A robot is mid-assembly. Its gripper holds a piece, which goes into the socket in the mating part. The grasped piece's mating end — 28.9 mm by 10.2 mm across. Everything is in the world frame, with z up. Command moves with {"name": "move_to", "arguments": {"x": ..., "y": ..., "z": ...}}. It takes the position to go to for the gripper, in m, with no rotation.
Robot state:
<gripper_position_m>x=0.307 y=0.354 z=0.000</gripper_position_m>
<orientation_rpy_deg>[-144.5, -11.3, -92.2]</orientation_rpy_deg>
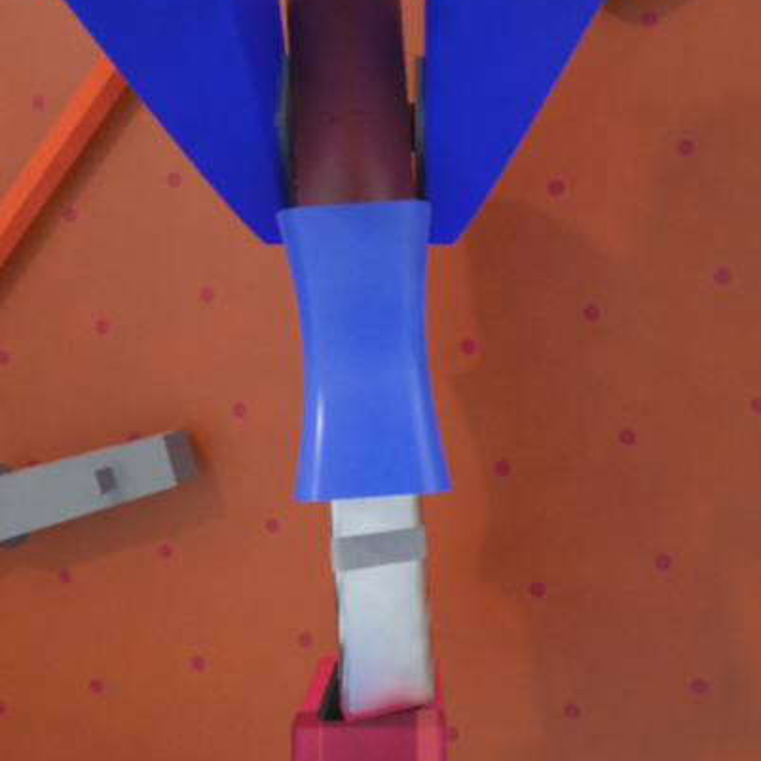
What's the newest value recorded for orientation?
[-144.5, -11.3, -92.2]
